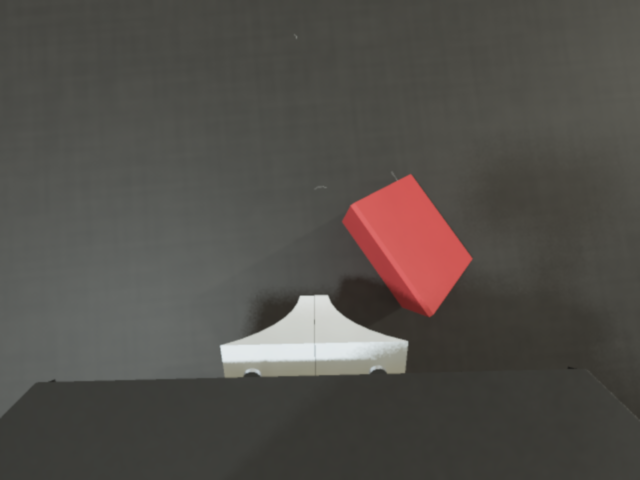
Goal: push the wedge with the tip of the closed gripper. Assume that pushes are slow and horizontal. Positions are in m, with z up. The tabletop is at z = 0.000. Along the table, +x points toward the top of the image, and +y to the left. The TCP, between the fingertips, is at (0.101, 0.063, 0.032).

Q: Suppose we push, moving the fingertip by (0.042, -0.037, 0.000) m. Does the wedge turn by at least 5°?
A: Yes

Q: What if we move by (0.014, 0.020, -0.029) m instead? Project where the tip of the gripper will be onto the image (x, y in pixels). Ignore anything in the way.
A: (274, 277)

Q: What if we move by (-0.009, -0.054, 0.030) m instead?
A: (479, 347)
